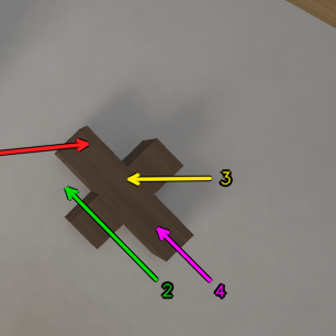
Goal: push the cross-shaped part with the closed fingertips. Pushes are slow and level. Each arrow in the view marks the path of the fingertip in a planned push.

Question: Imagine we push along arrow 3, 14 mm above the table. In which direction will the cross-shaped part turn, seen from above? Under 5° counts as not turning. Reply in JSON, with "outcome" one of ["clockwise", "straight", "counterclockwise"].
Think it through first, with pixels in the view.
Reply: The push goes from (210, 178) to (129, 179).
In the view, it goes mostly left.
The center of mass is at (121, 192).
The push's line passes above the center of mass.
Pushing left, above the center of mass, turns it counterclockwise.
Answer: {"outcome": "counterclockwise"}
